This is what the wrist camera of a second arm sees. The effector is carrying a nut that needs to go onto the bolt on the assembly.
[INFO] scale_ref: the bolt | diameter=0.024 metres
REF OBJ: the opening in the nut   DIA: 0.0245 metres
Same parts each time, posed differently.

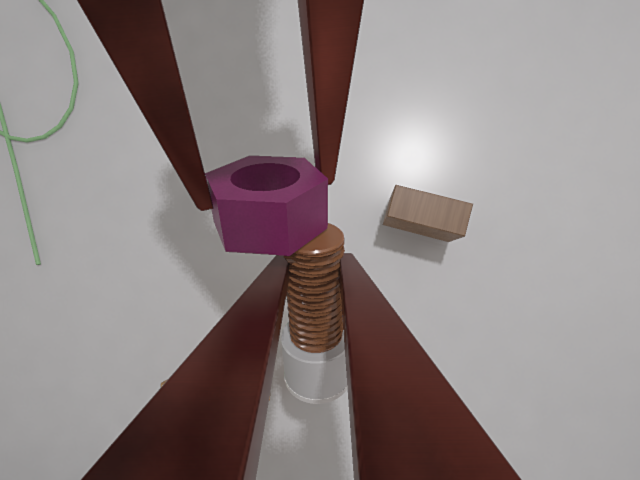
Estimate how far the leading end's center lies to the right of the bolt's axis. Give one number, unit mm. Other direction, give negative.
-16.0

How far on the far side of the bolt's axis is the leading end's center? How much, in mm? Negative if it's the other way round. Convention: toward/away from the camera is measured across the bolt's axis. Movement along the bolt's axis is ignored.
+6.8

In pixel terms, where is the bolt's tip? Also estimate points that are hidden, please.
[313, 235]

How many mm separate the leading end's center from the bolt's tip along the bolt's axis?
1.5 mm

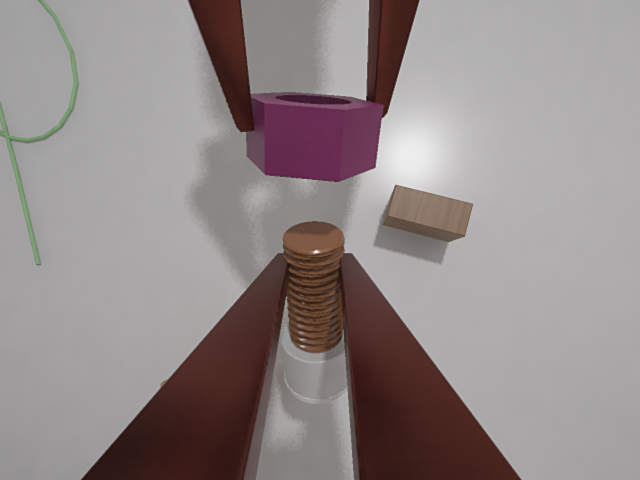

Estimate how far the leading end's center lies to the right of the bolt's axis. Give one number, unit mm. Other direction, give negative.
-0.1

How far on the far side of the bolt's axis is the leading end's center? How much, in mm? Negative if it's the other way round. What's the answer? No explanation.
+2.4

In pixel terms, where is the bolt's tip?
[313, 235]

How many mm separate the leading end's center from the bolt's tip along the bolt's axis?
27.2 mm

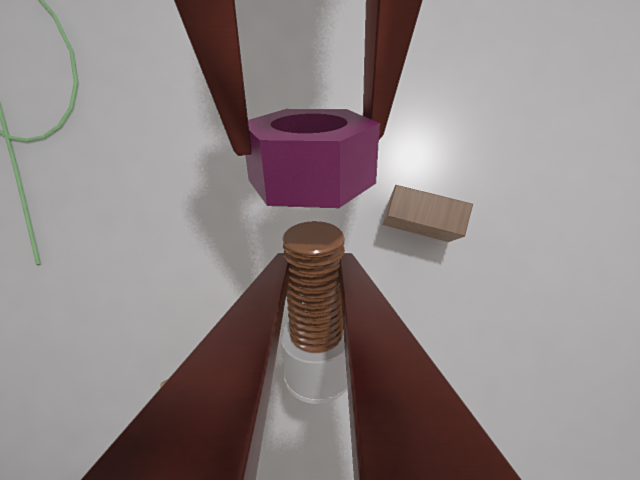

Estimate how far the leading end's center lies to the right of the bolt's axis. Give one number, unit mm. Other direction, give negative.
0.0

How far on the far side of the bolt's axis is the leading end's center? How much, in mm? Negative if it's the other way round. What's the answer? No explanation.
+0.2

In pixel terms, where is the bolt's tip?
[313, 235]

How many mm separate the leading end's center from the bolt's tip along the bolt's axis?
20.9 mm

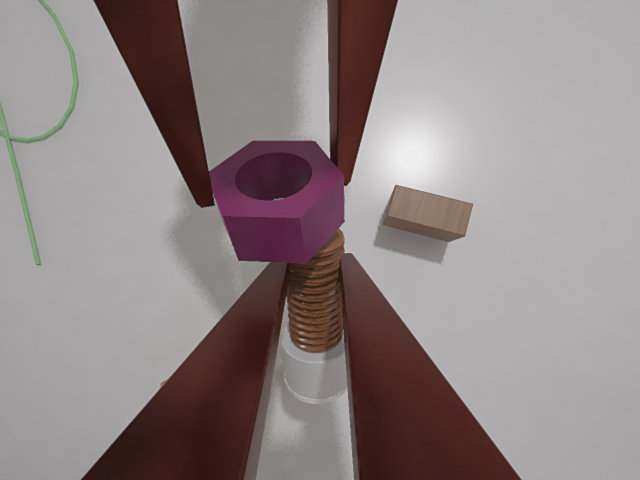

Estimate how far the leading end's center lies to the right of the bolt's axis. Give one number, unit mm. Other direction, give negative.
-10.9

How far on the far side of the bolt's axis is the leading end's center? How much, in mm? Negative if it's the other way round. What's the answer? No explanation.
-2.2

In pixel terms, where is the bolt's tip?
[313, 235]

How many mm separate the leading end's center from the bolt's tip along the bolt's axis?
7.9 mm
